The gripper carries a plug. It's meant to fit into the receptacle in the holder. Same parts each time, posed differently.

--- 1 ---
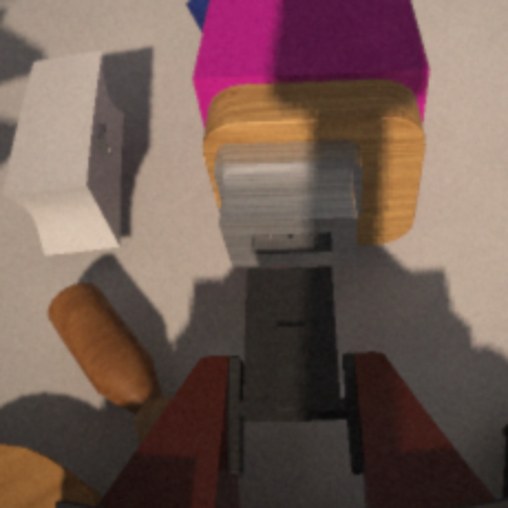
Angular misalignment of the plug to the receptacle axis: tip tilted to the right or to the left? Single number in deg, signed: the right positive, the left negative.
0
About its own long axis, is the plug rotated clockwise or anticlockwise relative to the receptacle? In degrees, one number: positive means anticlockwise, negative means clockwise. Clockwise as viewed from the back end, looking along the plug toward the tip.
0
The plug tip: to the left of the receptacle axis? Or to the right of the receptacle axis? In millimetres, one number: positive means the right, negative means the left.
0.0
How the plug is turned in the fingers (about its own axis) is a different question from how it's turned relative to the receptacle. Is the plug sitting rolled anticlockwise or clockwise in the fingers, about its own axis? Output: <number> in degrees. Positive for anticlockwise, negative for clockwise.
0
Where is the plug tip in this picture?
x=290, y=275
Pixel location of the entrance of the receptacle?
x=290, y=243

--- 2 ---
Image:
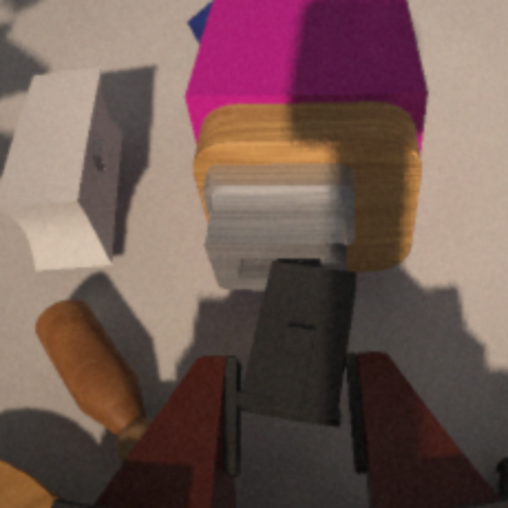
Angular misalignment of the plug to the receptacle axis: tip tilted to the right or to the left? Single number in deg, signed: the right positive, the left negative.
9
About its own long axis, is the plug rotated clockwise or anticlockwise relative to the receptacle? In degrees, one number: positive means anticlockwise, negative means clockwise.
0
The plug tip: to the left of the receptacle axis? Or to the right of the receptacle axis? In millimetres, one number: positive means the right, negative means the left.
6.9
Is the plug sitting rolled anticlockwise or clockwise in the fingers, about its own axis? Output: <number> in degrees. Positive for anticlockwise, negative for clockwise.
1
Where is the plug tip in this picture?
x=315, y=273
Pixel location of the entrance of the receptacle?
x=278, y=268

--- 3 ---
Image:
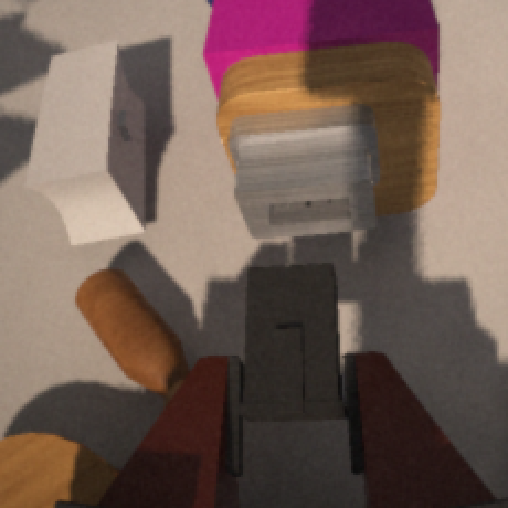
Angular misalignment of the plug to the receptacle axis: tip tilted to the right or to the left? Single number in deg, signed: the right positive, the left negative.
1
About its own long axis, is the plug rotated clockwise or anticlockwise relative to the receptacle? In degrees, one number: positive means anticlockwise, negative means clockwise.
1
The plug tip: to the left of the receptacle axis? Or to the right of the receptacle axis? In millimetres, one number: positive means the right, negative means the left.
-3.1
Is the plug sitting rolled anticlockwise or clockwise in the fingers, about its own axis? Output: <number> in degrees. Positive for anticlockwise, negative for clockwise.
6
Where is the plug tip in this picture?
x=292, y=272
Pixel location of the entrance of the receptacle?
x=308, y=212

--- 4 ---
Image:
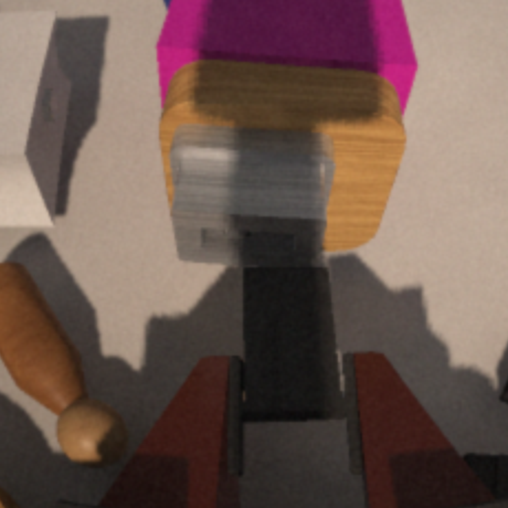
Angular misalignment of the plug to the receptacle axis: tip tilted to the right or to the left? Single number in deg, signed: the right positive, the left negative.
-2
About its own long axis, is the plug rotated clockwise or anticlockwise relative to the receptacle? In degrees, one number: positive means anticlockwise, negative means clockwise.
2
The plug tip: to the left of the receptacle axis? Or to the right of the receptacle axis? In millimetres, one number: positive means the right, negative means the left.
6.7
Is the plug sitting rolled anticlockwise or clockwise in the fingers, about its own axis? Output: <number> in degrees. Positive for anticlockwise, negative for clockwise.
-7
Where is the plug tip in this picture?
x=285, y=275
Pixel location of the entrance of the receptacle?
x=248, y=242

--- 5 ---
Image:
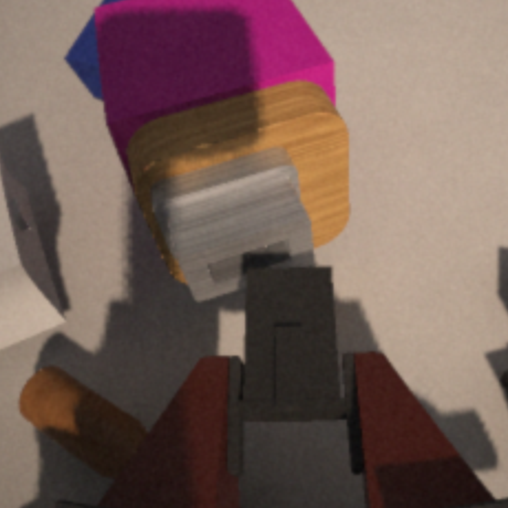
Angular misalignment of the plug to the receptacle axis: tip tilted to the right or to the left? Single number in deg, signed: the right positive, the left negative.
20
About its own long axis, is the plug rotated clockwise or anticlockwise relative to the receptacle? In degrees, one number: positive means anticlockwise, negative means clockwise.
0
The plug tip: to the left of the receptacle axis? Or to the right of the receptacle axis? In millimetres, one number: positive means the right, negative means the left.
6.1
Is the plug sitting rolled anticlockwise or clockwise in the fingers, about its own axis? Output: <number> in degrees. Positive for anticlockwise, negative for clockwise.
0
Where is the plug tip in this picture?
x=290, y=275
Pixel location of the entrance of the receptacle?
x=250, y=262

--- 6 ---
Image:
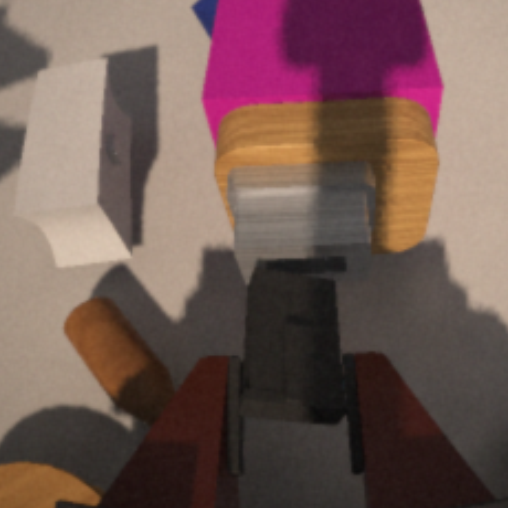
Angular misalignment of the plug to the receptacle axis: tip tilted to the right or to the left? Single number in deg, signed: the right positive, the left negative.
0
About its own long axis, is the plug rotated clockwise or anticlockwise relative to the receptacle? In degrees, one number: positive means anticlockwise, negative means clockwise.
-20
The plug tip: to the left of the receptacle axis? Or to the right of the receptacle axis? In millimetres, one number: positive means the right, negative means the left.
-2.8
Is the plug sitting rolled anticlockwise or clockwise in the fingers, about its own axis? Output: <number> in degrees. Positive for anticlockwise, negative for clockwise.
-19
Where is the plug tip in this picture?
x=291, y=282
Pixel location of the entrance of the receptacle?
x=304, y=266

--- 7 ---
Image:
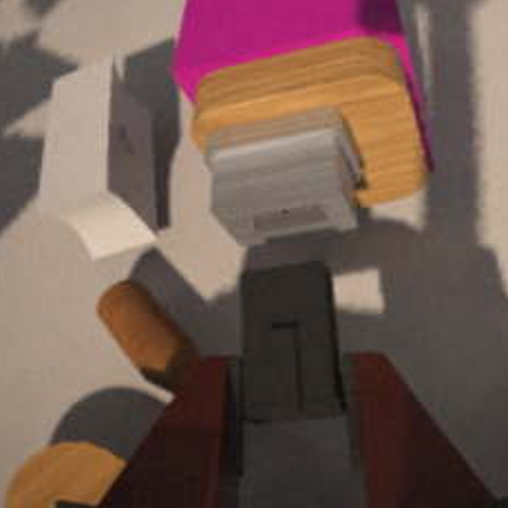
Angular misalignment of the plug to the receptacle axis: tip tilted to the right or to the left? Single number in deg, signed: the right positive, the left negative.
0
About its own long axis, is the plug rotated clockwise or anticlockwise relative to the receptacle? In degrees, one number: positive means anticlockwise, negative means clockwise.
0
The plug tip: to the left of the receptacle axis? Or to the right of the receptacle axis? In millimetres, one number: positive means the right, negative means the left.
-0.1
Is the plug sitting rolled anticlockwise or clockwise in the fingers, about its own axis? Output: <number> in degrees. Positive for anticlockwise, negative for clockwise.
14
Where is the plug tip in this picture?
x=286, y=272
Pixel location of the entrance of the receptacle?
x=285, y=219

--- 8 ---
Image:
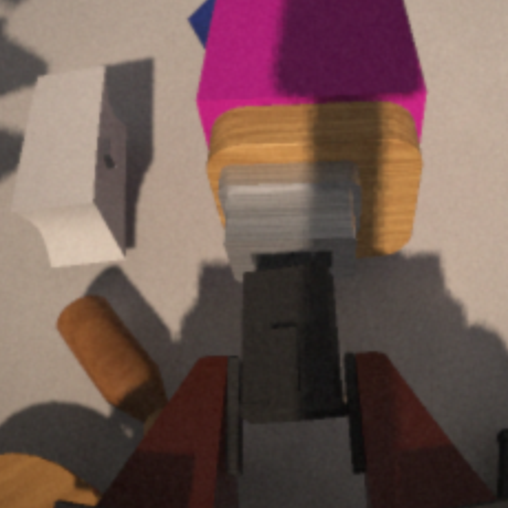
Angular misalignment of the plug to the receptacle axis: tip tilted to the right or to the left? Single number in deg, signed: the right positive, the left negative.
-1
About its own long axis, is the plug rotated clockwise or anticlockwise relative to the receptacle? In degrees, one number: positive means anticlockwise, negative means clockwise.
12
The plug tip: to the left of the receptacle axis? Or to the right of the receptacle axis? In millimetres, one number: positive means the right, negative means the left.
-0.7
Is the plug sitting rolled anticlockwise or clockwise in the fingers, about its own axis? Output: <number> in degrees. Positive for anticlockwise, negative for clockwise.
12
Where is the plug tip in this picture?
x=288, y=274
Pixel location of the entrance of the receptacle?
x=292, y=261
